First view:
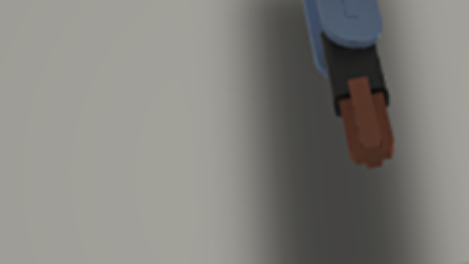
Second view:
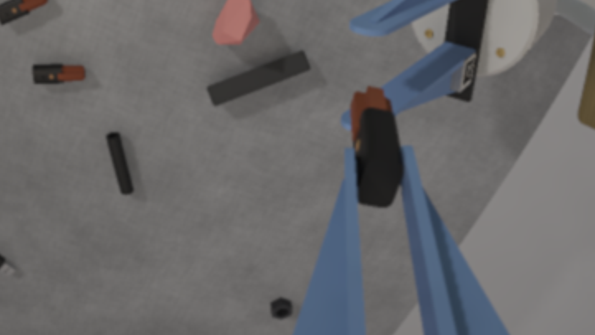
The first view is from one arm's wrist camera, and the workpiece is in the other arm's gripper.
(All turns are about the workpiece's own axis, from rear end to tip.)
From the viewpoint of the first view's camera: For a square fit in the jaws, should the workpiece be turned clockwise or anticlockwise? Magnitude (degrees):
16 degrees clockwise
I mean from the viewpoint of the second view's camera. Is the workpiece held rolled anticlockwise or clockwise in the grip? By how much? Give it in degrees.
16 degrees clockwise
